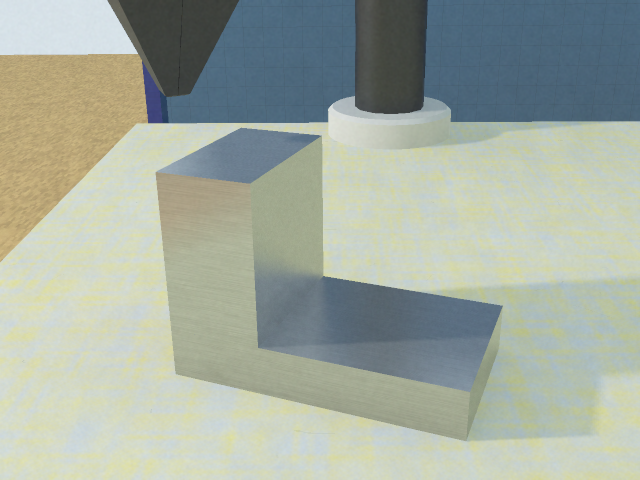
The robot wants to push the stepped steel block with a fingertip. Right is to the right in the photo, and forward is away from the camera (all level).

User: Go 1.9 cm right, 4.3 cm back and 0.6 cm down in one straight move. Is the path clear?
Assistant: Yes.
